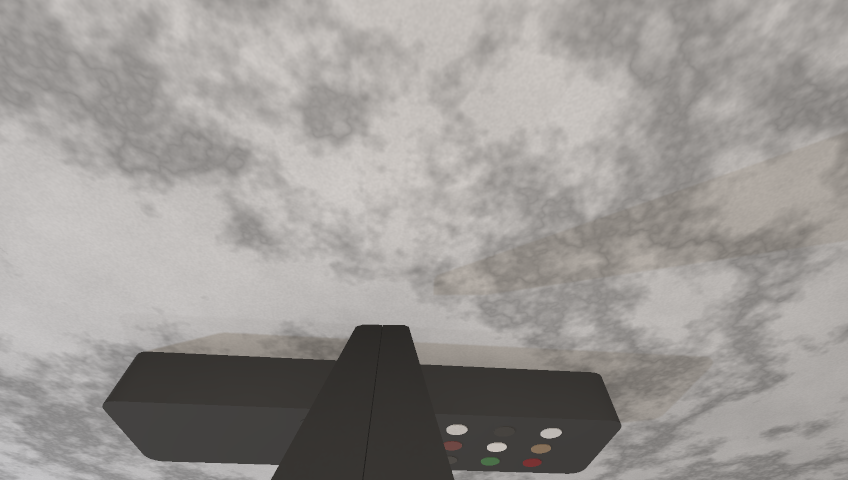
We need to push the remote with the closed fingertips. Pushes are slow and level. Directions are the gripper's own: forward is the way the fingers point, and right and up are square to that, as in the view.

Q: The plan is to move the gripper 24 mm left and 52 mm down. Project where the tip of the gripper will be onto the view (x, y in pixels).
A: [325, 421]

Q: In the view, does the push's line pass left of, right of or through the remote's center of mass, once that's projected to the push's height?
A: Left of it

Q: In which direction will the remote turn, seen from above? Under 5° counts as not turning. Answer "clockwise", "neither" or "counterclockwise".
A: counterclockwise
